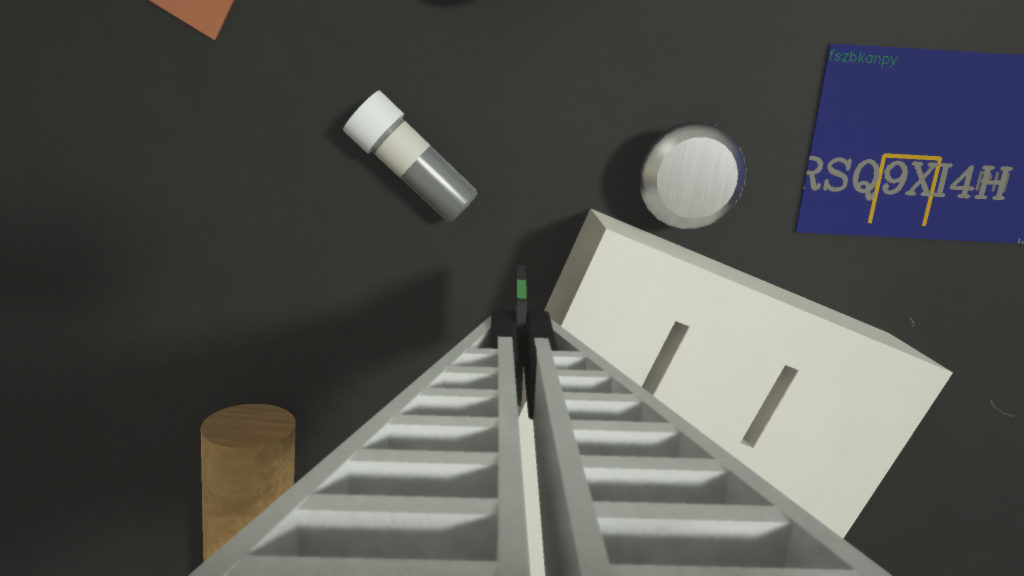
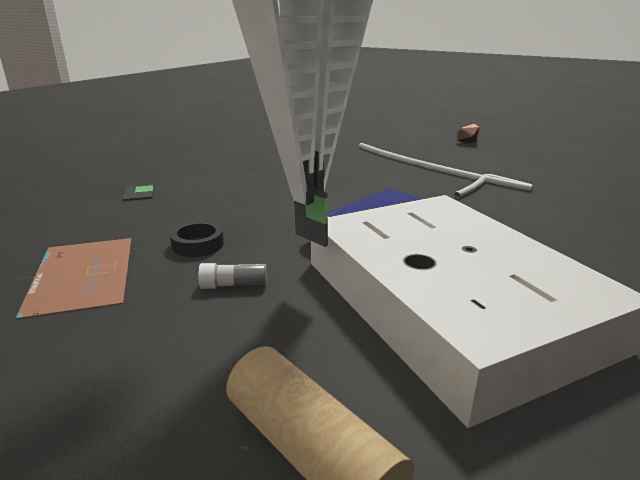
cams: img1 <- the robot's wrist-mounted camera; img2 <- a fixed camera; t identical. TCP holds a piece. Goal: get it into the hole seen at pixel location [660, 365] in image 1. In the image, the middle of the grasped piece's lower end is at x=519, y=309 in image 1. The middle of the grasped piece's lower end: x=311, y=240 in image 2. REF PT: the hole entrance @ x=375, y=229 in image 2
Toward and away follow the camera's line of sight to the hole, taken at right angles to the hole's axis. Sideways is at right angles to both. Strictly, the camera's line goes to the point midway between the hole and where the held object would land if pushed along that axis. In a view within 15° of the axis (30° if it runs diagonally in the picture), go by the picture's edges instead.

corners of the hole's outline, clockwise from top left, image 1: x=675, y=321, x=689, y=326, x=646, y=408, x=633, y=403
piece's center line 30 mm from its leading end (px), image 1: x=519, y=352
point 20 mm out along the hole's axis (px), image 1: x=680, y=398
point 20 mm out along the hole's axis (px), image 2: x=377, y=198
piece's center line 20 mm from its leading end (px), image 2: x=310, y=207
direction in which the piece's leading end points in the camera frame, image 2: [0.02, 0.89, 0.46]
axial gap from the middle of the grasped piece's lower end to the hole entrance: 1 mm
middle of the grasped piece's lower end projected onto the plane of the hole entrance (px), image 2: x=311, y=242
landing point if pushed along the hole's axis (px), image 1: x=519, y=307
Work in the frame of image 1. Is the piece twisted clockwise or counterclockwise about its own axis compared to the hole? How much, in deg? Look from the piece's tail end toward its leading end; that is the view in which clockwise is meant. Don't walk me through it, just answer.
counterclockwise, 20°
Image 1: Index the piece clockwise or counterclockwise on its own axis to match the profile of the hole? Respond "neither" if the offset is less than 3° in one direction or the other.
clockwise
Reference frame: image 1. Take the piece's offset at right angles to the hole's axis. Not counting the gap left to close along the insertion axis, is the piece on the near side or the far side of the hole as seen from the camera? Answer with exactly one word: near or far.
near
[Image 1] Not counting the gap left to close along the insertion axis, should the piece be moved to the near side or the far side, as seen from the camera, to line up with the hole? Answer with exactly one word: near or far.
far
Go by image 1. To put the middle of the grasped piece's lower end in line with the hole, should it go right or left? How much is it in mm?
right, 30 mm
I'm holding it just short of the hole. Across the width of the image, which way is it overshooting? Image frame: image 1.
To the left.
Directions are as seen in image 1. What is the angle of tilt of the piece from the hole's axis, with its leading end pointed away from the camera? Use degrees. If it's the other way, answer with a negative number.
1
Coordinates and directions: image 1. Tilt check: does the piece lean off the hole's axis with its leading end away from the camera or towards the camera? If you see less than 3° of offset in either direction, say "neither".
neither
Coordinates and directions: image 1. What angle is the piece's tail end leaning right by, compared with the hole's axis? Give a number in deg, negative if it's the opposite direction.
-1
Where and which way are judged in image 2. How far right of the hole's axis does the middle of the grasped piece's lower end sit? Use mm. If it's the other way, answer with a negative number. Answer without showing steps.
-37
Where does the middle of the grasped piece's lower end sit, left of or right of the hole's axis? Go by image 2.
left
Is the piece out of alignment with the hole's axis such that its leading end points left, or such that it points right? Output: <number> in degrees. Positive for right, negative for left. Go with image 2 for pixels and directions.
1
